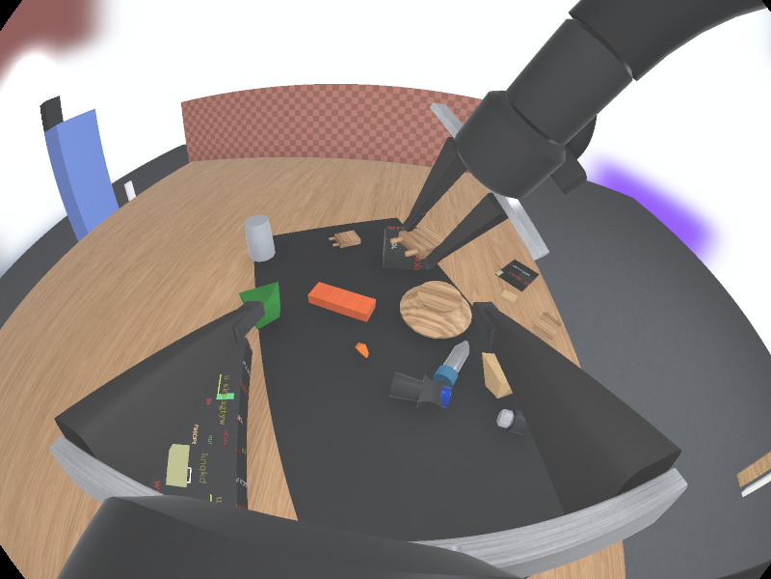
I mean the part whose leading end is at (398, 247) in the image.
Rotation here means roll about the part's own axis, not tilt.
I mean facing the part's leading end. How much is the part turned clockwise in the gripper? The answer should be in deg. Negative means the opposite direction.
-29

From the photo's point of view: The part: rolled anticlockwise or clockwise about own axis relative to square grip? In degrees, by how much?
29 degrees anticlockwise

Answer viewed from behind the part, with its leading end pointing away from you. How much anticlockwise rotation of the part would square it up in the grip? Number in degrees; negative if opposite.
29

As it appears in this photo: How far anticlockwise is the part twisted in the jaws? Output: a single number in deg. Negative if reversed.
29
